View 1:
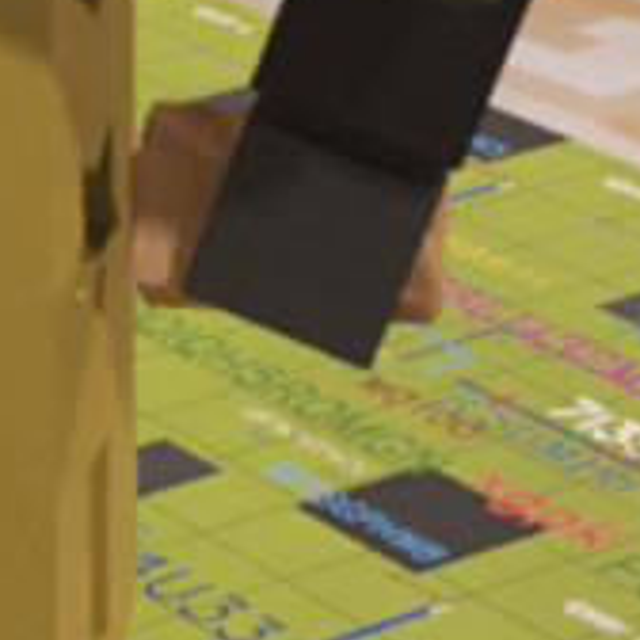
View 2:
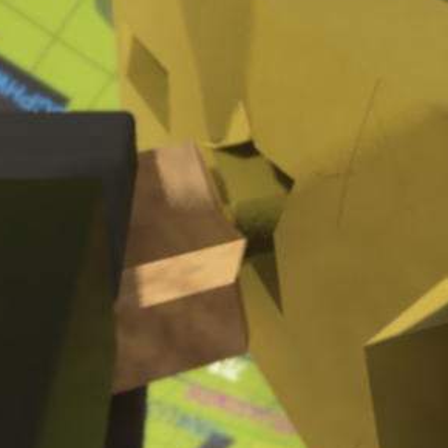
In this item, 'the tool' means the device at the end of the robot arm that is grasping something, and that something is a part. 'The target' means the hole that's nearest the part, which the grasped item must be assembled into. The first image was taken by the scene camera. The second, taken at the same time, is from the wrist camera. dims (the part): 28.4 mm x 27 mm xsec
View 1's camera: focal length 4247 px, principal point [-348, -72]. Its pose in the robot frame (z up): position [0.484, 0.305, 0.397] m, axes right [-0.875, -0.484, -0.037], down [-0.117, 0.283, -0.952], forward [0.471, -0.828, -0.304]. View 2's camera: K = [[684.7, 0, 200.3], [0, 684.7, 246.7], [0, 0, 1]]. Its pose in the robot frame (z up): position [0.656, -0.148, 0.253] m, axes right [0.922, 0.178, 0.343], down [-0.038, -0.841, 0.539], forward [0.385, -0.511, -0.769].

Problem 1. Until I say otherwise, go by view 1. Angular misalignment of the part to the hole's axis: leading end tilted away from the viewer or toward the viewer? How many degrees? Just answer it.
3° toward

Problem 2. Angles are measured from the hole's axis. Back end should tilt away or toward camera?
toward

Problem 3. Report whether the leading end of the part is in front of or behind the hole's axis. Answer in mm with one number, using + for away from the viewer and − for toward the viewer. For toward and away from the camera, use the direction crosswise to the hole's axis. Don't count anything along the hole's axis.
+4.8

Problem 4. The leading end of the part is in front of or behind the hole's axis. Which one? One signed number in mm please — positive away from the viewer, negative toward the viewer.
+4.8

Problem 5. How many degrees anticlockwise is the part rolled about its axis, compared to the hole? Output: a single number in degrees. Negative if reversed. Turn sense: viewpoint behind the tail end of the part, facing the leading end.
+3
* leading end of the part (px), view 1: [137, 206]
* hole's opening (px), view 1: [97, 231]
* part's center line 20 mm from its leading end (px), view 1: [284, 215]
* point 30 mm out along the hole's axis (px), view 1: [319, 250]
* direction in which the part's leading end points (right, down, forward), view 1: [-0.97, -0.05, 0.26]
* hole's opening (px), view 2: [244, 198]
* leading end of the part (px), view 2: [218, 247]
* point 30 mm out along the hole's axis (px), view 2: [17, 241]
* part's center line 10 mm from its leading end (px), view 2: [148, 265]
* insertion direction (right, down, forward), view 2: [0.94, -0.20, 0.28]
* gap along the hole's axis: 4.2 mm
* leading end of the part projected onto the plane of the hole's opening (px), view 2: [247, 241]
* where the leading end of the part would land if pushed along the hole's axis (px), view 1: [107, 203]

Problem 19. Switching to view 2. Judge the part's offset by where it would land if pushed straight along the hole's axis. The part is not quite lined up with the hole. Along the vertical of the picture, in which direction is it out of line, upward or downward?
Downward

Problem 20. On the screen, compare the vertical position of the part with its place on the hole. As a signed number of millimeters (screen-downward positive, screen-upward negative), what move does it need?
-5.9 mm

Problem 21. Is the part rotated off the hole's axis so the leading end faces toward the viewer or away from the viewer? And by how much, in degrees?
2° toward

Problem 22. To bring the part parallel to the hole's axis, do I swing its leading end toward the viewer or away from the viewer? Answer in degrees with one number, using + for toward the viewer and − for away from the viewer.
-2
